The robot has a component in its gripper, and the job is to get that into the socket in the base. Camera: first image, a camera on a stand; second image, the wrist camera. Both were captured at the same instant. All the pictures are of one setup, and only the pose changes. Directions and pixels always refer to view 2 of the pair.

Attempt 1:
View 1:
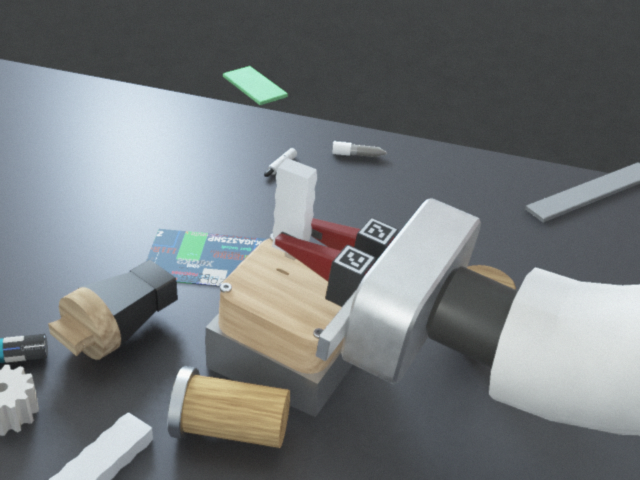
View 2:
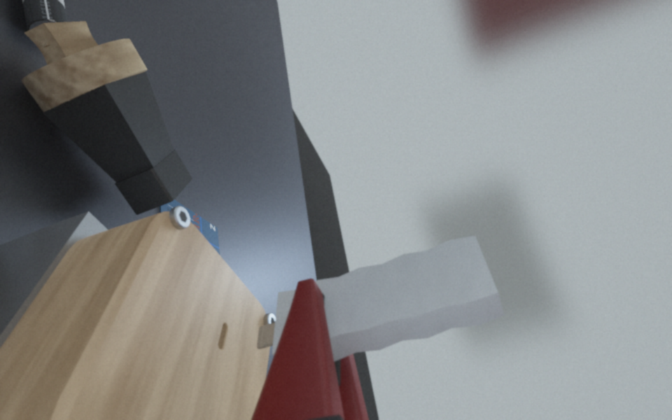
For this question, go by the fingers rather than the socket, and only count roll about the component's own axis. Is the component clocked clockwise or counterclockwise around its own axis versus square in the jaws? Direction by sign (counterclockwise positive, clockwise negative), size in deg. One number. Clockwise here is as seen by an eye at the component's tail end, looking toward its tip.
1.3
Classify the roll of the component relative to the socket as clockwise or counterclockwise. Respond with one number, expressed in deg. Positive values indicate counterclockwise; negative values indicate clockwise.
1.2
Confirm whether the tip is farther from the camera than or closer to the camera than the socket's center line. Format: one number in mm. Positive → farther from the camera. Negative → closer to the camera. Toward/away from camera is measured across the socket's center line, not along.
-2.1
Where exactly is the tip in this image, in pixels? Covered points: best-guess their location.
(259, 337)
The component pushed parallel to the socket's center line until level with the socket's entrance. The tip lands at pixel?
(220, 346)
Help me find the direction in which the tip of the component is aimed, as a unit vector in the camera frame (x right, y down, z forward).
[-0.92, 0.32, 0.24]

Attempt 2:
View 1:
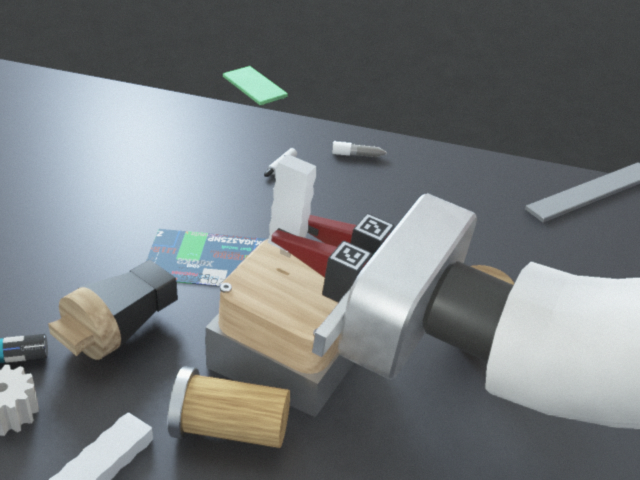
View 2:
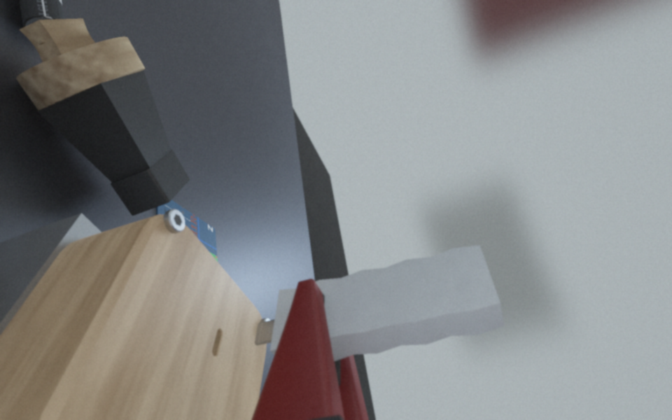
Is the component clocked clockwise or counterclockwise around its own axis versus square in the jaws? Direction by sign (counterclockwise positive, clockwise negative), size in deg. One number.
0.0
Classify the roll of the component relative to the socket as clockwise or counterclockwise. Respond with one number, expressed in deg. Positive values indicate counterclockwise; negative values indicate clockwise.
0.0
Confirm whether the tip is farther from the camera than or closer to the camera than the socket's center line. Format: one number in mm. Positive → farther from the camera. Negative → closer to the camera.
0.0
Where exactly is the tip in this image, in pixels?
(257, 334)
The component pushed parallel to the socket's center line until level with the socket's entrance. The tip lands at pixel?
(217, 342)
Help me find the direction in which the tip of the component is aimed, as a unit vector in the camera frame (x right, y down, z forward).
[-0.94, 0.26, 0.23]

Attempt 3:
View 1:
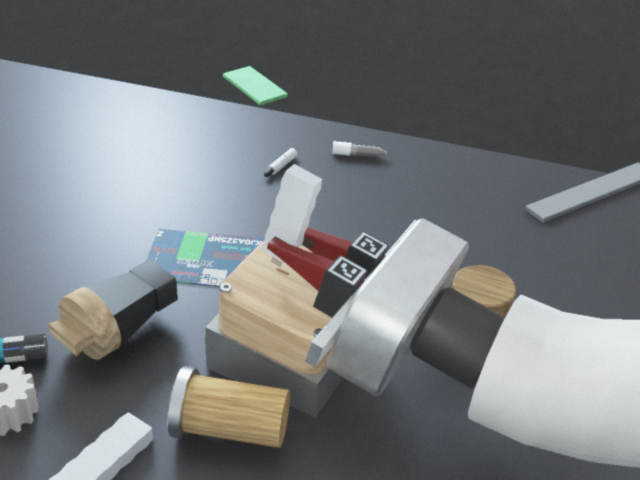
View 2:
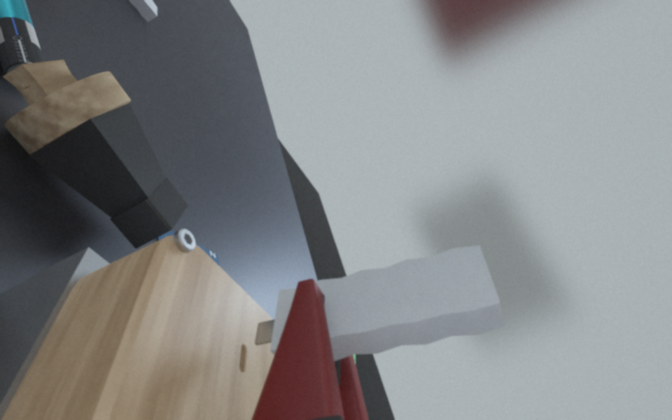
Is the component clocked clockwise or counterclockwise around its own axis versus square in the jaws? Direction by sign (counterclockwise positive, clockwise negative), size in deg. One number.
0.0
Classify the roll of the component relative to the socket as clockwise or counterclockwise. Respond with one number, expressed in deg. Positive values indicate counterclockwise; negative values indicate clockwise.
0.0
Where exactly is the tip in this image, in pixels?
(257, 334)
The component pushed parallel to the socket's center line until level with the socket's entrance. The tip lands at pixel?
(237, 341)
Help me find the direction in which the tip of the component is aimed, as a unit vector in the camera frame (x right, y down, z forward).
[-0.94, 0.26, 0.23]

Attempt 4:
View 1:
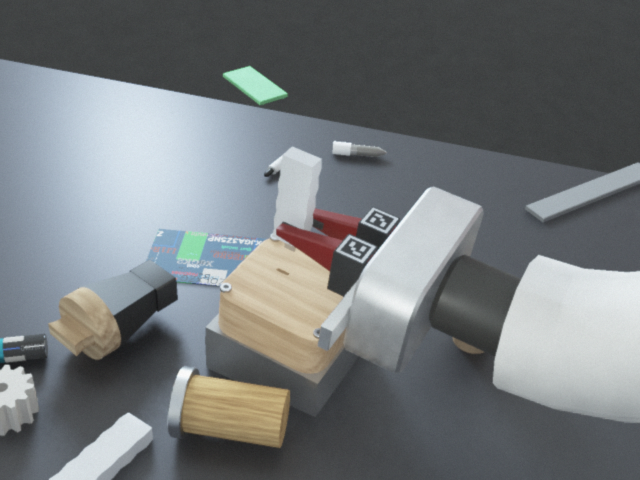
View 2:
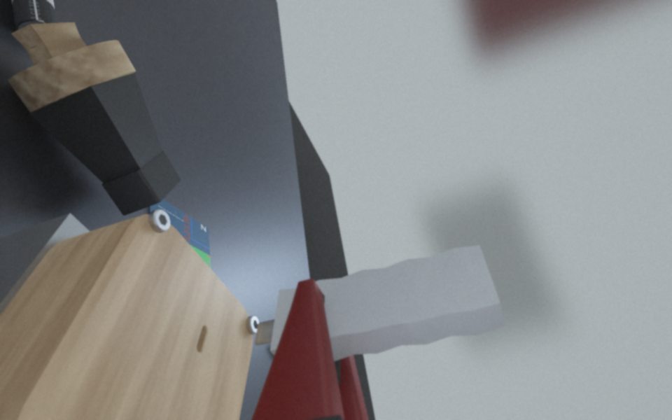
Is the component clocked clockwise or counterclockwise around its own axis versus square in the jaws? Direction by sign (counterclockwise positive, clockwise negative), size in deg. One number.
0.0
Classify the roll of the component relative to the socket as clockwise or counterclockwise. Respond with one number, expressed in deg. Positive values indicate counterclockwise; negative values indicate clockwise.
0.0
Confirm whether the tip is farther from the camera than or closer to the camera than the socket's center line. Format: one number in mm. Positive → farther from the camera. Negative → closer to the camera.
-1.4
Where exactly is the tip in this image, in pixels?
(257, 334)
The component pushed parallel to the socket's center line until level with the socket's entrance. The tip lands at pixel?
(200, 346)
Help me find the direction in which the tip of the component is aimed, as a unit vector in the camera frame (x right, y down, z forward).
[-0.94, 0.26, 0.23]
